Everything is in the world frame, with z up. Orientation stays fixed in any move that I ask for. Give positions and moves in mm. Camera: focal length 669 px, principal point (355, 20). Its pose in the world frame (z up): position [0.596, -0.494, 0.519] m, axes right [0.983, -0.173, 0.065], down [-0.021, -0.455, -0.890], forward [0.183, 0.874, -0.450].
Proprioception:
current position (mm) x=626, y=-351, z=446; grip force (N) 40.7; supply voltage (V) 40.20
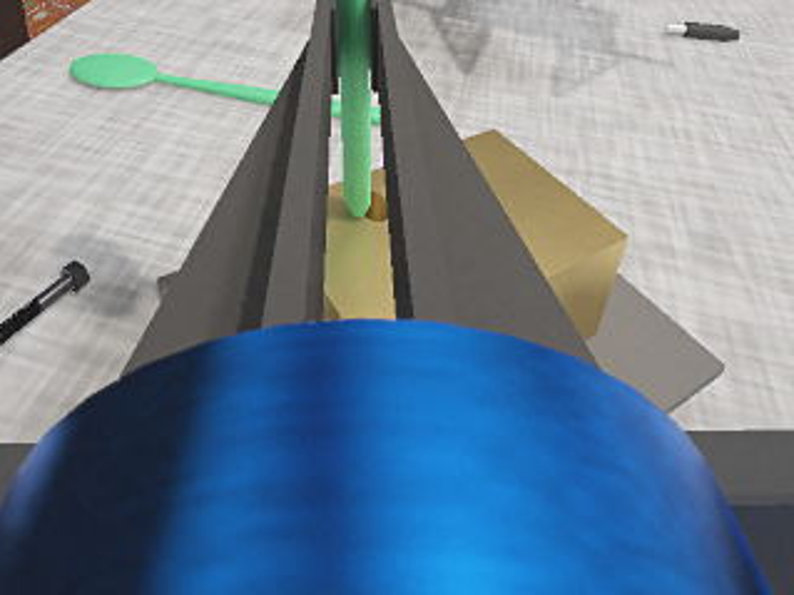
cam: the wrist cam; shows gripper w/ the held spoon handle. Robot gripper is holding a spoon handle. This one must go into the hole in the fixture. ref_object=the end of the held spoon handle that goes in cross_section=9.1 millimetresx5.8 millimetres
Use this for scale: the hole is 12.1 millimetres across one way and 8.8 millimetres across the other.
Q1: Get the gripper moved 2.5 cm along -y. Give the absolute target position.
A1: x=626, y=-376, z=446
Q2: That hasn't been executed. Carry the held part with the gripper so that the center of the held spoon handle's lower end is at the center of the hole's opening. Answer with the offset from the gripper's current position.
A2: x=5, y=2, z=0
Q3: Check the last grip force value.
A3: 40.7 N
